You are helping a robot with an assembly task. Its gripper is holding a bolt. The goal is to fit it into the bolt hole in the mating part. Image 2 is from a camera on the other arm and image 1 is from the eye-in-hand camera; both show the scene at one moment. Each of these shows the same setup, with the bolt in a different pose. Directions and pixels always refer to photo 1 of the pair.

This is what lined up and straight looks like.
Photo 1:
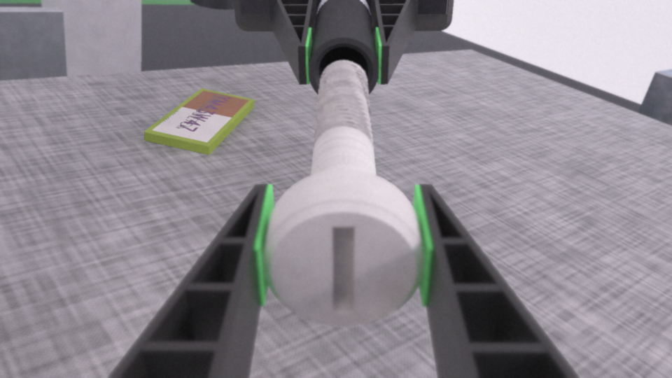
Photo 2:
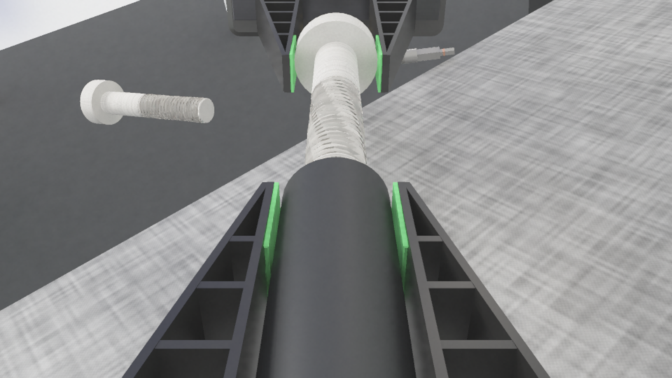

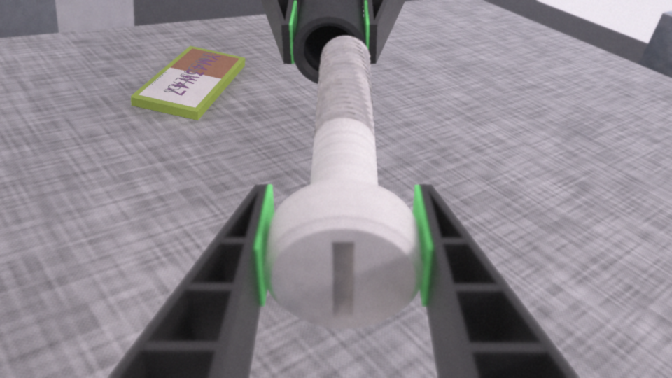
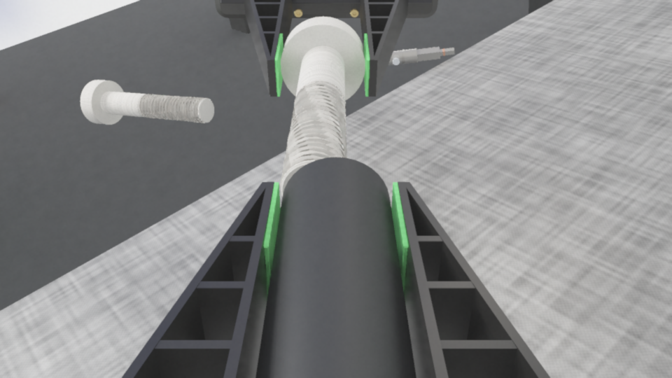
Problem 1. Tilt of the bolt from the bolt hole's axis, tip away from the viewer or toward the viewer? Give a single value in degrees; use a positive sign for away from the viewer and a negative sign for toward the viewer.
0
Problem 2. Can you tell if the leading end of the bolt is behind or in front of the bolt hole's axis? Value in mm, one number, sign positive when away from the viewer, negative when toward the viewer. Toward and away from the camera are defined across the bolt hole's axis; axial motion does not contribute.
-0.6
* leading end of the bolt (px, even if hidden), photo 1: (345,58)
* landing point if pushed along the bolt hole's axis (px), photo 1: (345,51)
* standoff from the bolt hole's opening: 6.4 mm

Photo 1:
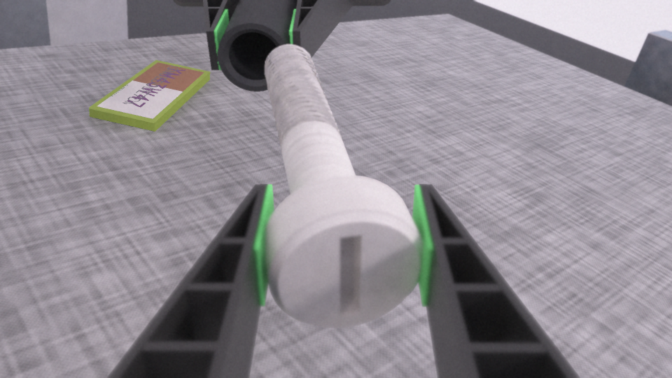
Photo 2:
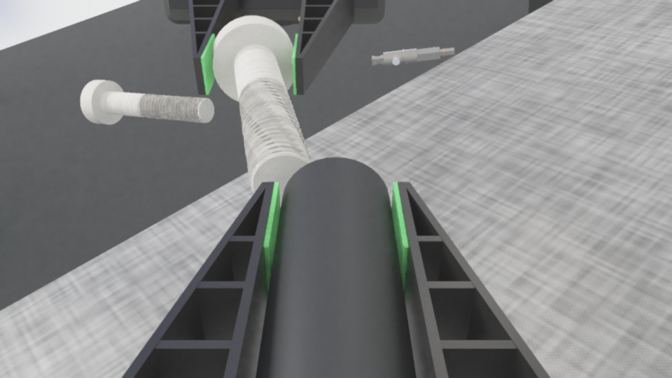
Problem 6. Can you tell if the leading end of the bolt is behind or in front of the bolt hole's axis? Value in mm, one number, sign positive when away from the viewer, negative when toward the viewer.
-5.5
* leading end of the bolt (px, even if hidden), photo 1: (288,66)
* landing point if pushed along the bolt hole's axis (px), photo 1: (290,56)
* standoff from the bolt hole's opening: 10.5 mm

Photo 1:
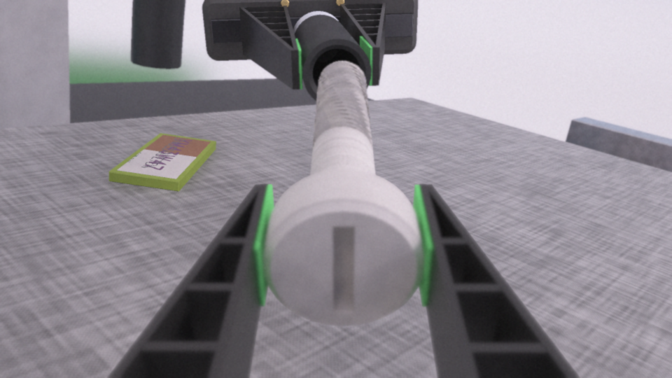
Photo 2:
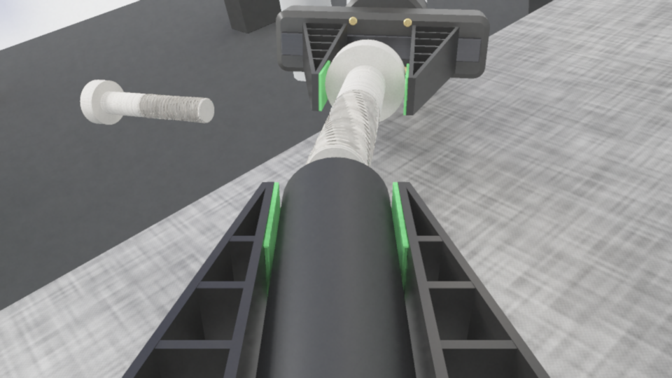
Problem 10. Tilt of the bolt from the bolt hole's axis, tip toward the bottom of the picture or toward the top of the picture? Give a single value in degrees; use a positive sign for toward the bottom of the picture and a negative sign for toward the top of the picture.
-7
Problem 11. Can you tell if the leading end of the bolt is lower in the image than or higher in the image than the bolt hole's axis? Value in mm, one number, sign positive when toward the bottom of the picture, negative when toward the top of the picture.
0.0
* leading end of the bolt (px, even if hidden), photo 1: (342,83)
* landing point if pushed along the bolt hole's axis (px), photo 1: (337,74)
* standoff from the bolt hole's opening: 16.2 mm
